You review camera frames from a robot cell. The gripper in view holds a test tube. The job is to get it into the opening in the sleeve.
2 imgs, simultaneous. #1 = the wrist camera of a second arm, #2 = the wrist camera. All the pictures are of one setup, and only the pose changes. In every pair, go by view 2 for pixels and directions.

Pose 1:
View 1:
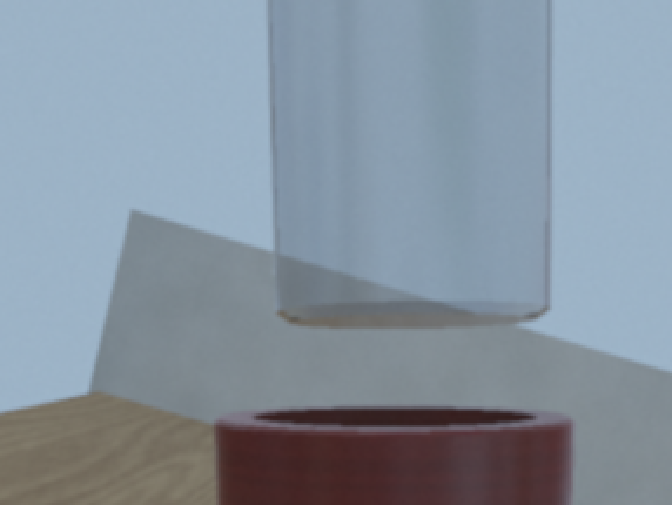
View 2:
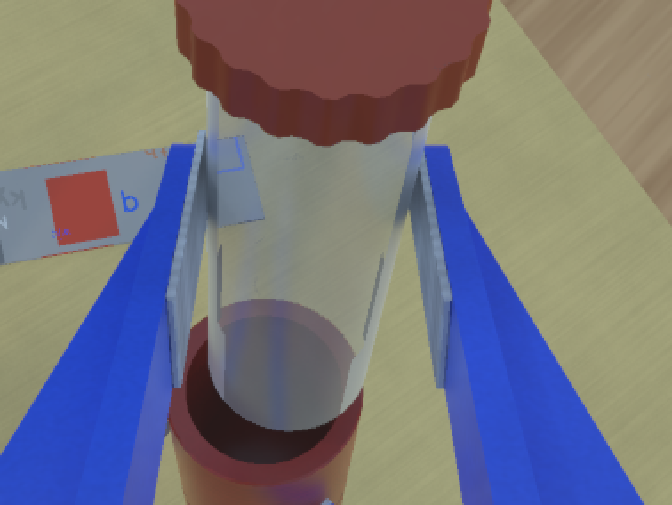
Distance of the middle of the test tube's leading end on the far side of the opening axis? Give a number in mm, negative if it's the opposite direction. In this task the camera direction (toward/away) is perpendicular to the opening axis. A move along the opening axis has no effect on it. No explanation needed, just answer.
2
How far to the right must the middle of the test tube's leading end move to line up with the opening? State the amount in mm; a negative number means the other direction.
-4
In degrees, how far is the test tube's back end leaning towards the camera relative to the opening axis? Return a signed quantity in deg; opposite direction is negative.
-4
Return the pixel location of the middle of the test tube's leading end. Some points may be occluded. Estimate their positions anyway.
(287,358)
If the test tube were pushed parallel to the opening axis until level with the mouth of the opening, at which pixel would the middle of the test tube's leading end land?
(286,378)

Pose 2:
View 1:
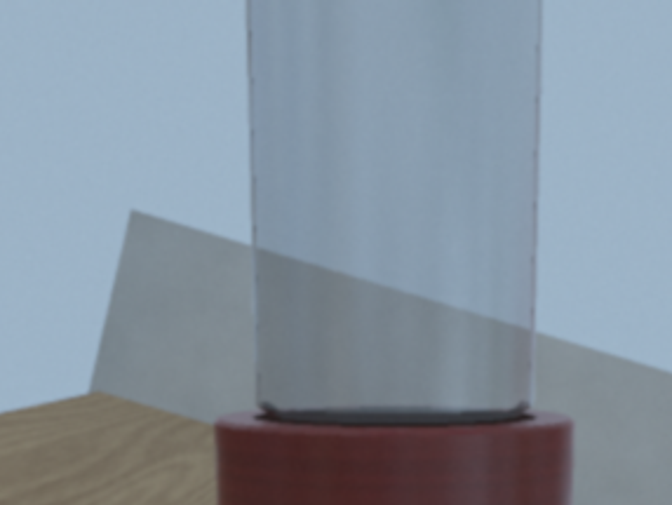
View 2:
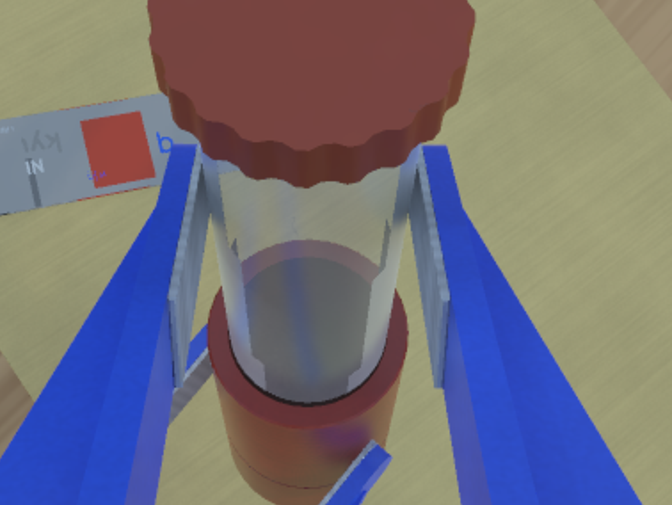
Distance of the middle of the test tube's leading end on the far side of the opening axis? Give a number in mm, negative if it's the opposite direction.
0
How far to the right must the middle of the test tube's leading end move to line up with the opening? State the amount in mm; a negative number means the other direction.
0
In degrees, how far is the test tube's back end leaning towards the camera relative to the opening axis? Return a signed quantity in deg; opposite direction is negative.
0
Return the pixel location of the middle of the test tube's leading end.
(308,328)
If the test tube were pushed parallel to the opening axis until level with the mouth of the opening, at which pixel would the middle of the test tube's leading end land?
(308,328)

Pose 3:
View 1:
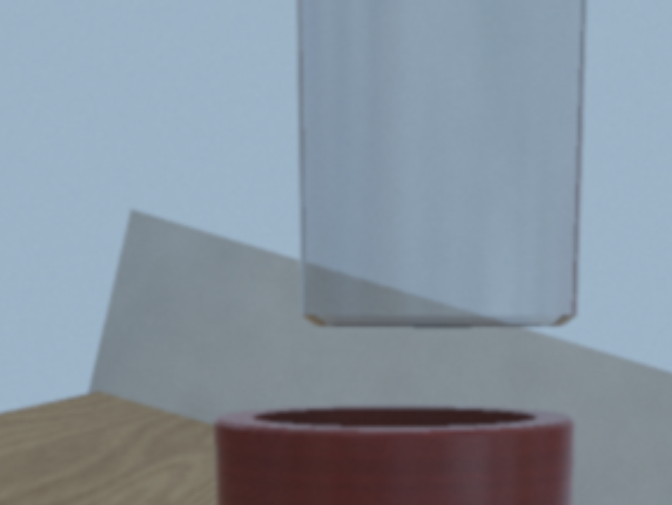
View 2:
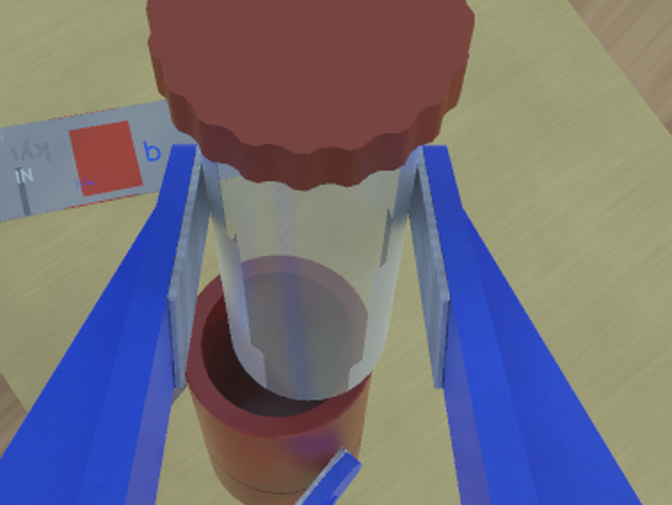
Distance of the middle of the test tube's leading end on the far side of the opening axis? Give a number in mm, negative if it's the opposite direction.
0
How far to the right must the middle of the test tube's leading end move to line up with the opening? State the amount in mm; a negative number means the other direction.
-6
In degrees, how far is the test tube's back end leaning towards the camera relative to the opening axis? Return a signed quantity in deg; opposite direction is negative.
0
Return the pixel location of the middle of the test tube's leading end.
(308,326)
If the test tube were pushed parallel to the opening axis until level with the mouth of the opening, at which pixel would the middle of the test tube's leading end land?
(308,343)

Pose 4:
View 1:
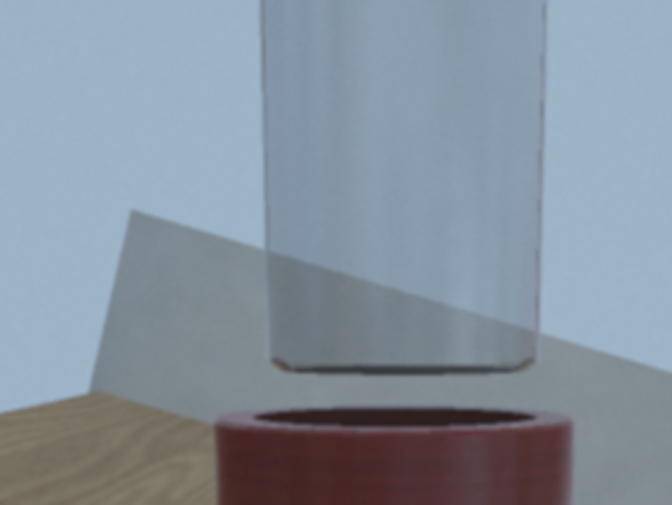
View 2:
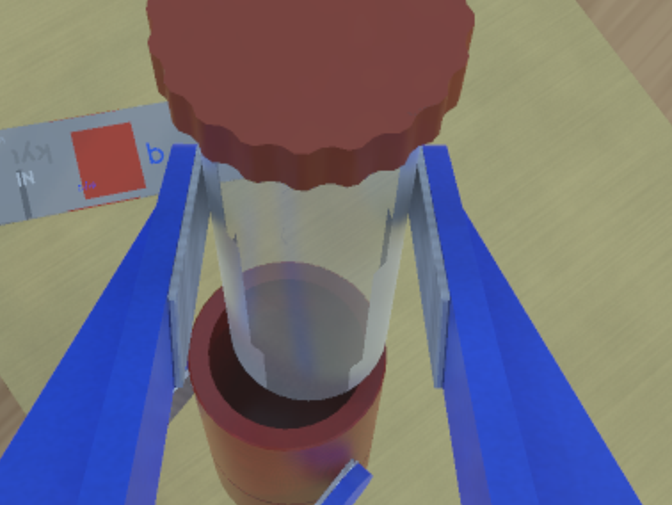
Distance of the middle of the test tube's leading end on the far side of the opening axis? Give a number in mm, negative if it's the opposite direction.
3
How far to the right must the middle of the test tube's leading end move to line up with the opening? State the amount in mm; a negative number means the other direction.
-4
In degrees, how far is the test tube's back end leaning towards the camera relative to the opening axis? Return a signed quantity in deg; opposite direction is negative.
0
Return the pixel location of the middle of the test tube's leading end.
(308,326)
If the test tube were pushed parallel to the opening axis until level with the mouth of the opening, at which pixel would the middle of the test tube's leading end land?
(308,335)

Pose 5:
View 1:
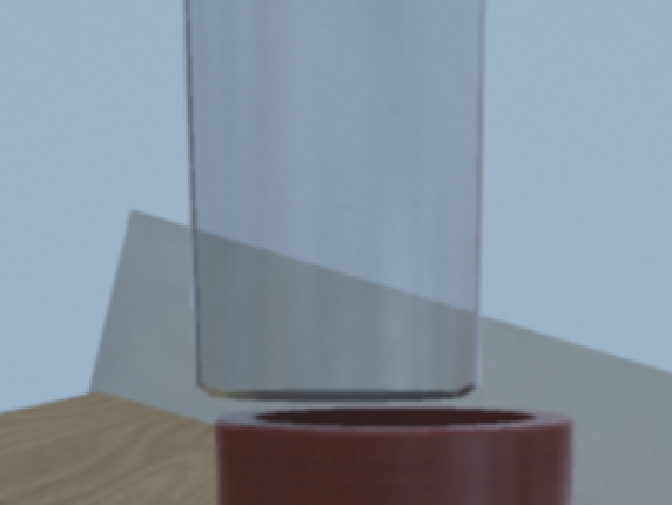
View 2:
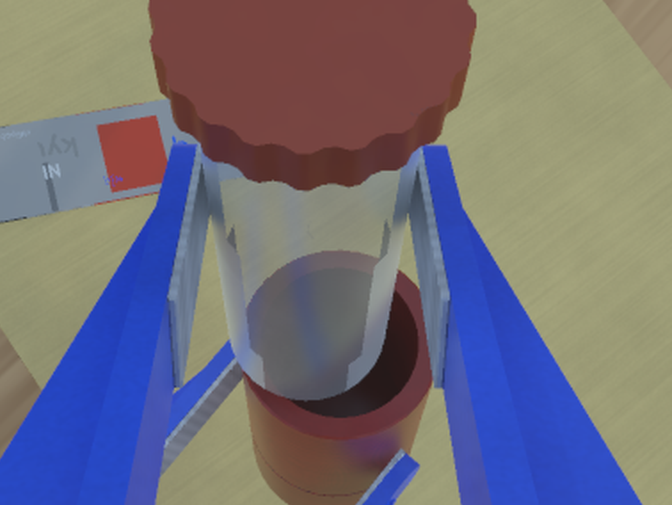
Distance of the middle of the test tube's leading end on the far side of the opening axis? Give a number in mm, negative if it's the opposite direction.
1
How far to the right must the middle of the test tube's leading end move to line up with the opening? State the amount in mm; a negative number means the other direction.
6
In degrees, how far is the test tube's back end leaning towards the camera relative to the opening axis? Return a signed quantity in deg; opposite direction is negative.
0
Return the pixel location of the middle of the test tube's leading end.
(306,326)
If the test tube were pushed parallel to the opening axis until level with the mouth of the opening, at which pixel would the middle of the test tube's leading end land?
(306,331)

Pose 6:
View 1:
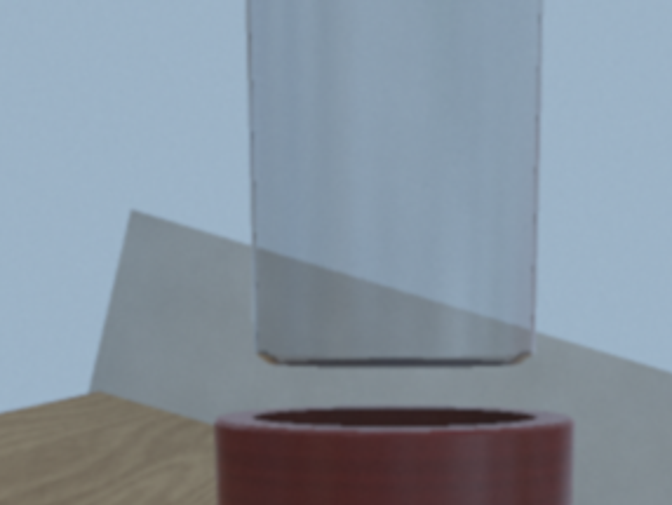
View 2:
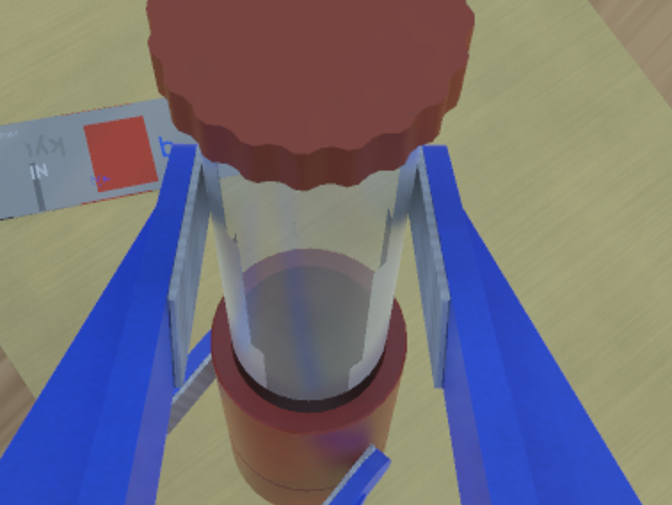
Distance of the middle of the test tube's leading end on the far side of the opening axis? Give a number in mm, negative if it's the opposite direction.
0
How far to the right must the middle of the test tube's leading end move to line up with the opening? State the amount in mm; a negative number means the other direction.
0
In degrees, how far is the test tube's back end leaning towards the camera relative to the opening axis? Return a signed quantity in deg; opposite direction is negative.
0
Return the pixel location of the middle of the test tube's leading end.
(308,326)
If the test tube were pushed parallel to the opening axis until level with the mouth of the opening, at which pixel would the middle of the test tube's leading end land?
(308,336)
